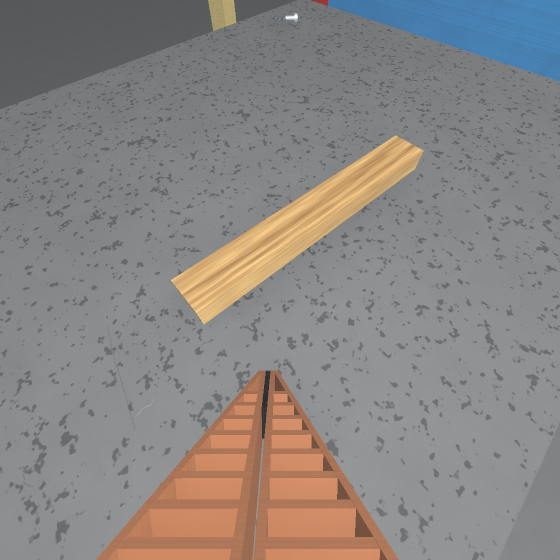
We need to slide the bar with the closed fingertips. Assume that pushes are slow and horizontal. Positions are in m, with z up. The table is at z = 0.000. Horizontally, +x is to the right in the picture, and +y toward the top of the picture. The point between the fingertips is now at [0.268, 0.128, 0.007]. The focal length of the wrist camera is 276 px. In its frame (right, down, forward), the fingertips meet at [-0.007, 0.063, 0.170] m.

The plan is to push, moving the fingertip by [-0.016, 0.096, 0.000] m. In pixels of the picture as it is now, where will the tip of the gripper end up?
[250, 255]

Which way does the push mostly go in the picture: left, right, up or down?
up

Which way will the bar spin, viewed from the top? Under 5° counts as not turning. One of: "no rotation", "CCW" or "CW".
CW

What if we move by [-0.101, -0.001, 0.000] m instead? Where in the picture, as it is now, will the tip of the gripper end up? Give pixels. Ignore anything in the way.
[104, 384]

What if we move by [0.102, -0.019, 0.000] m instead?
[443, 417]

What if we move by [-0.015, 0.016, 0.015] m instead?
[243, 350]

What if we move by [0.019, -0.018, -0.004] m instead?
[299, 415]
